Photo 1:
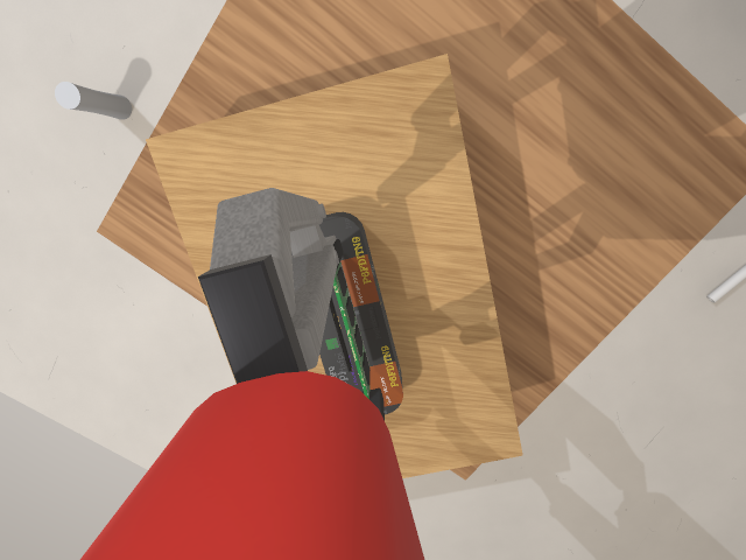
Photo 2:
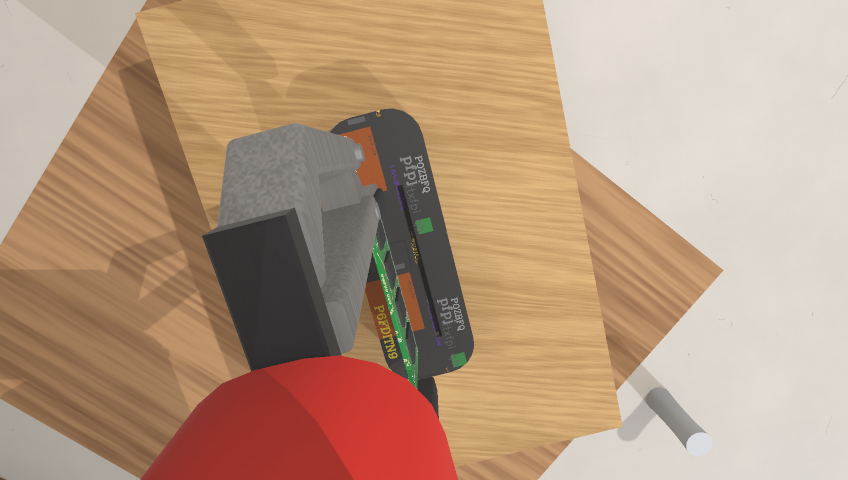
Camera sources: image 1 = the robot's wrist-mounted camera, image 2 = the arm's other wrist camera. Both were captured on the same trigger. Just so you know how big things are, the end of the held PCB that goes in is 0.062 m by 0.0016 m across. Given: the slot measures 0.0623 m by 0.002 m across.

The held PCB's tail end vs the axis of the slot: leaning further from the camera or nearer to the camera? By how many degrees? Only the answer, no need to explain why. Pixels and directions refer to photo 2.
1° further

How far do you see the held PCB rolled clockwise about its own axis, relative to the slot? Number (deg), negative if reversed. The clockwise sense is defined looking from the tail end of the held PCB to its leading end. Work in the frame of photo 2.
0

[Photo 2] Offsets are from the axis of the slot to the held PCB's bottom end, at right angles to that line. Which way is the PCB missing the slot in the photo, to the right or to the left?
It's missing it to the left.

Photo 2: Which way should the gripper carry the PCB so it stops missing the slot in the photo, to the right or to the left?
It should carry it to the right.

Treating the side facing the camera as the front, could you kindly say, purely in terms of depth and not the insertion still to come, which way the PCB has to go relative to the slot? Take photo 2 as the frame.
Toward the front

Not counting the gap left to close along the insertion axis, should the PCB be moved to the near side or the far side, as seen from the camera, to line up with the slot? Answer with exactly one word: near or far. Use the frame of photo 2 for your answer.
near

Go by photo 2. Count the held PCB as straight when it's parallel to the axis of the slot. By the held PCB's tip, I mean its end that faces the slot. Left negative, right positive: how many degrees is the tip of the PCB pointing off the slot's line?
2°
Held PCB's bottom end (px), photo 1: (352, 310)
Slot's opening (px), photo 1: (334, 315)
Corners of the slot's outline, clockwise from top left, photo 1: (315, 257), (319, 256), (352, 370), (348, 370)
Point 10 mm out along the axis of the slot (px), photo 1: (332, 323)
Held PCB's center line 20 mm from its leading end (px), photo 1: (350, 324)
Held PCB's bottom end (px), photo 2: (396, 278)
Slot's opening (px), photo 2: (420, 263)
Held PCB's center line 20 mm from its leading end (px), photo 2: (393, 296)
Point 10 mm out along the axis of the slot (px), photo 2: (420, 271)
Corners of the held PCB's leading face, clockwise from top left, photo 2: (372, 203), (377, 202), (417, 348), (413, 349)
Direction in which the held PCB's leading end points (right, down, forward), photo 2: [0.00, -0.24, 0.97]
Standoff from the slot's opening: 4.0 mm
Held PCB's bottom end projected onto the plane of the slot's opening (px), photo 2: (396, 275)
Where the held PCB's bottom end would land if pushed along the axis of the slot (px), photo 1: (353, 307)

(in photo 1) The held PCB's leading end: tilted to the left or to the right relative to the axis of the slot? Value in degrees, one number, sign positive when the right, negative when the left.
-1

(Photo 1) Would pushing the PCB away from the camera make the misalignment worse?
No

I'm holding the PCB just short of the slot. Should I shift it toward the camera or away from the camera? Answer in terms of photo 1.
I should shift it away from the camera.
